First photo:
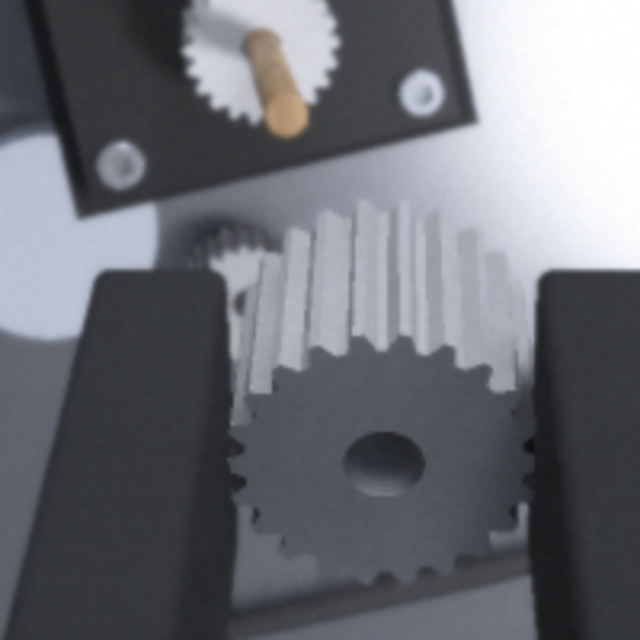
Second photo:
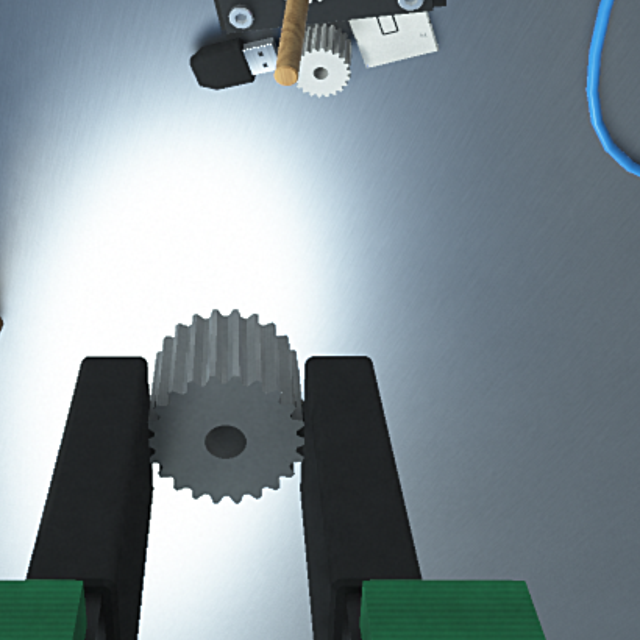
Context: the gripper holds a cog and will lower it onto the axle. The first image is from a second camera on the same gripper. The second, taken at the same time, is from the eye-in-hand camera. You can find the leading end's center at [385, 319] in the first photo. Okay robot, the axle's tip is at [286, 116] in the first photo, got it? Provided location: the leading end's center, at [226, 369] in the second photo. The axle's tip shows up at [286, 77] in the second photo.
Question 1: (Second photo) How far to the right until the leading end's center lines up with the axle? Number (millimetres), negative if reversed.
+2.1
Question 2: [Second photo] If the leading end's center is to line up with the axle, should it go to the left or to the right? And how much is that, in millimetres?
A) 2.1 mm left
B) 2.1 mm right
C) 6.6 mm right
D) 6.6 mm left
B
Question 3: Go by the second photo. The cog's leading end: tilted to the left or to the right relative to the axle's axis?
Left
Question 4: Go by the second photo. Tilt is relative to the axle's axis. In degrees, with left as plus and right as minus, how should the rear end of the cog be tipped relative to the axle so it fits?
+5°
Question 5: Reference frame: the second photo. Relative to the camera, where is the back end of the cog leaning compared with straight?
Toward the camera
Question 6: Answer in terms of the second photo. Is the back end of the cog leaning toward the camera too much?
Yes
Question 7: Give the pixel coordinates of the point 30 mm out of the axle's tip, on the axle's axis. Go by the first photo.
[308, 178]
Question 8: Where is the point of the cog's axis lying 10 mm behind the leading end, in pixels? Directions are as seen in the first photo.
[384, 403]
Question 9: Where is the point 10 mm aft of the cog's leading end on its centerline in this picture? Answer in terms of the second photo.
[225, 412]
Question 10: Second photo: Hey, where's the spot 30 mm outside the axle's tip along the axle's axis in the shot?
[271, 172]
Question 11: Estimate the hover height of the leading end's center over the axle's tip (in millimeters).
75.0
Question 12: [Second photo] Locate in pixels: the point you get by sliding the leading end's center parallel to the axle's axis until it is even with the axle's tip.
[276, 76]
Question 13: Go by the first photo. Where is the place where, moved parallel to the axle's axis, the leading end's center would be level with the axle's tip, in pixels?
[304, 116]
